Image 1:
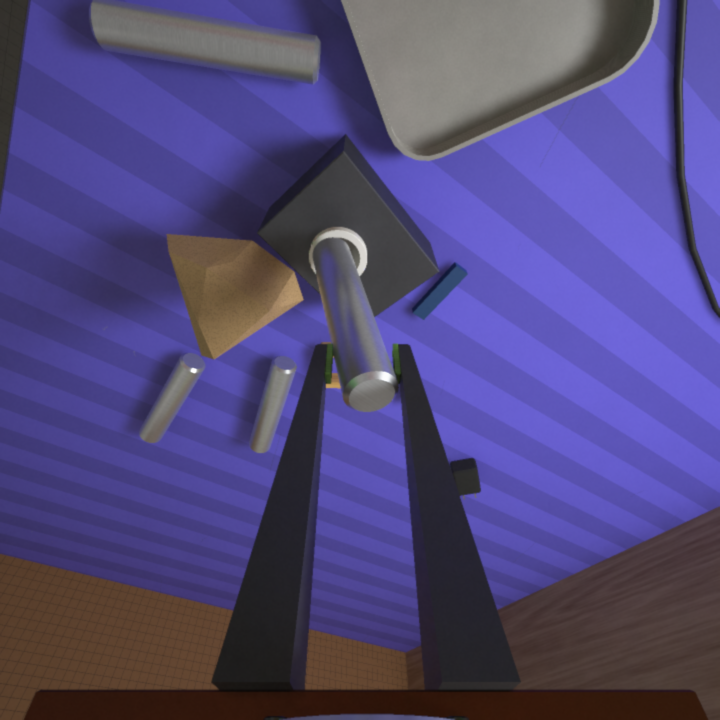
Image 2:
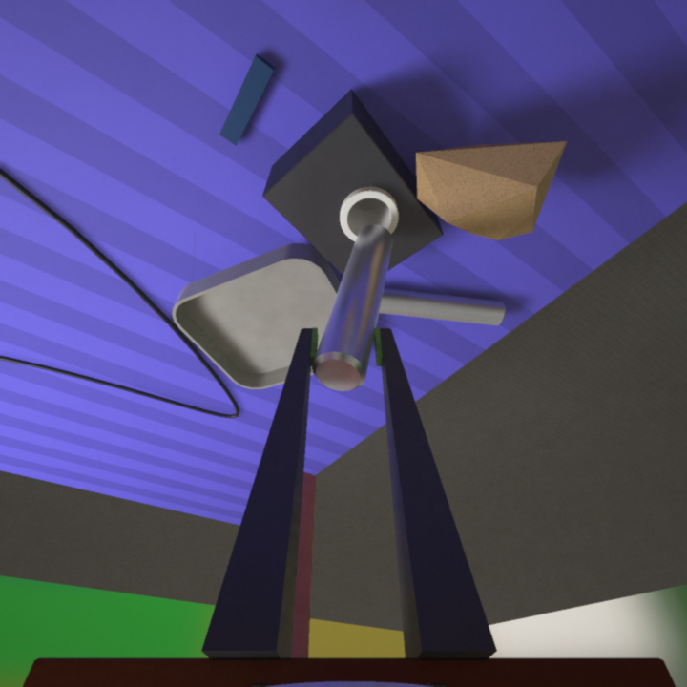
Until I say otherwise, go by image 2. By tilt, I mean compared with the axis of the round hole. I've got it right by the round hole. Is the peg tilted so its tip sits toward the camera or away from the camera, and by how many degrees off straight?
Tip away from the camera, 5°

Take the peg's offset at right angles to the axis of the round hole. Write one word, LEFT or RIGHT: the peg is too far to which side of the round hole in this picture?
RIGHT

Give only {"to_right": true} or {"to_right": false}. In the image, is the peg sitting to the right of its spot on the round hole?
{"to_right": true}

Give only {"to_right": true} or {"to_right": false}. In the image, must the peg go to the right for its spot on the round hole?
{"to_right": false}

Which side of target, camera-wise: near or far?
Far.

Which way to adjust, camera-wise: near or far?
Near.

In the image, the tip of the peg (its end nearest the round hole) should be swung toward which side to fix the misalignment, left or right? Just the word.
left
